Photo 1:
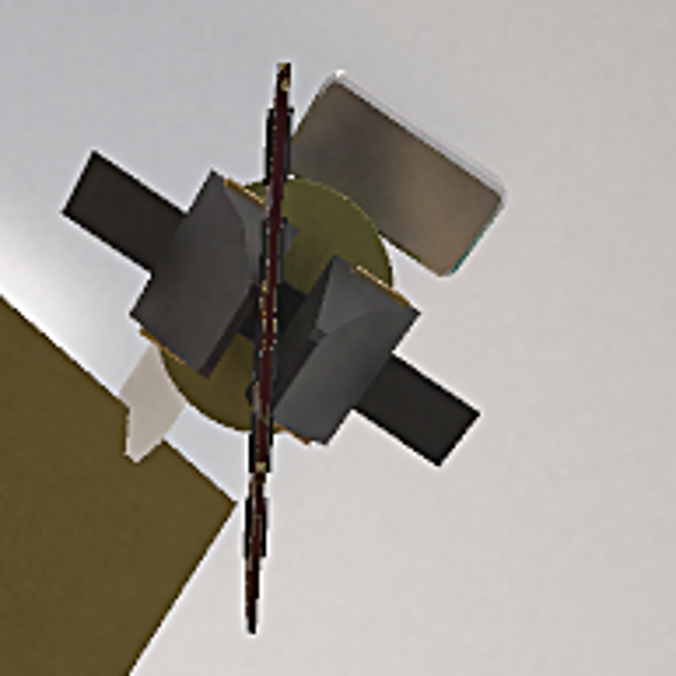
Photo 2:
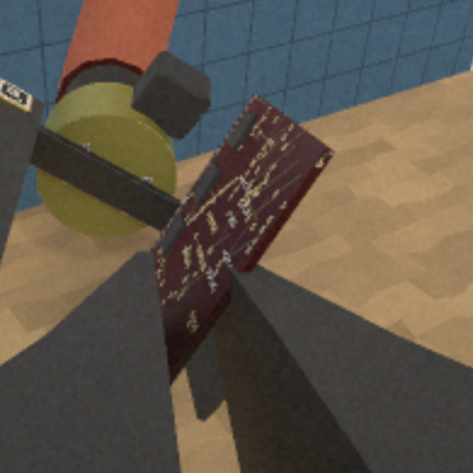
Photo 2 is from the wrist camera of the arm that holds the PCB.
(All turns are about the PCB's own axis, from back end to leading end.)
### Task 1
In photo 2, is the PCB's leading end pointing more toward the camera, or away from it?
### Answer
away
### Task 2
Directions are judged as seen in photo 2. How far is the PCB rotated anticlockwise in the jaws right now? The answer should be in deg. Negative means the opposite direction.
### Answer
-32.0
